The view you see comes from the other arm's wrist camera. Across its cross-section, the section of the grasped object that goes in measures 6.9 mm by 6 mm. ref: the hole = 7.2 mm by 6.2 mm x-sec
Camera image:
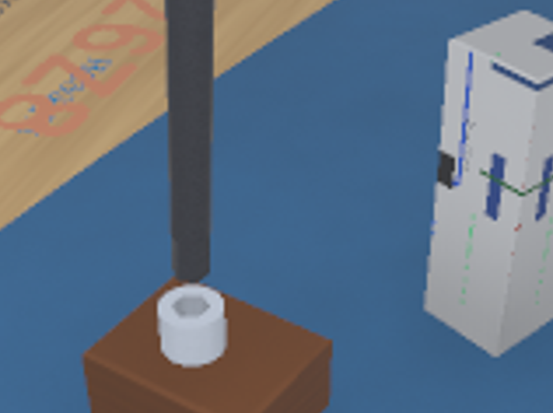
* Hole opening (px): [190, 306]
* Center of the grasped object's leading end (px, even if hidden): [190, 271]
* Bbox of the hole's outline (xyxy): [172, 295, 209, 317]
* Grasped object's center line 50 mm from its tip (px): [189, 34]
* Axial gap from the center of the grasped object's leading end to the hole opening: 10.3 mm
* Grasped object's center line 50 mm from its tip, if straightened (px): [170, 11]
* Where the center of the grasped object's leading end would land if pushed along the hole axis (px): [193, 316]

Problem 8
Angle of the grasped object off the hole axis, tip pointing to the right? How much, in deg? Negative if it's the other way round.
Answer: -3

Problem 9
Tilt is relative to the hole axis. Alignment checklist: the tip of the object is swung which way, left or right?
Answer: left

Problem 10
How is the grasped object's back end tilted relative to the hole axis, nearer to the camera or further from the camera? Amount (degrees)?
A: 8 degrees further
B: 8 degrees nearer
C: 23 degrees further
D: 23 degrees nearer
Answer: B

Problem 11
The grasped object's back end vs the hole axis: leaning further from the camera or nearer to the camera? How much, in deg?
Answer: Nearer, 8 degrees

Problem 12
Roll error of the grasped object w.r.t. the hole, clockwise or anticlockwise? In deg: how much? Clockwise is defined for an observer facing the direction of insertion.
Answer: Unclear from this view: probably between 15 degrees clockwise and 19 degrees anticlockwise. A closer look or another angle would help.

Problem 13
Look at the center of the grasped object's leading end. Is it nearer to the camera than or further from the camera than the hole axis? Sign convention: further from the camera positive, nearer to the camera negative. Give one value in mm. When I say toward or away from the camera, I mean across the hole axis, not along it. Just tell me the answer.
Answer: -2.9

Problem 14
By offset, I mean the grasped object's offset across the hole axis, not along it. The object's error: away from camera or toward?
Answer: Toward the camera.
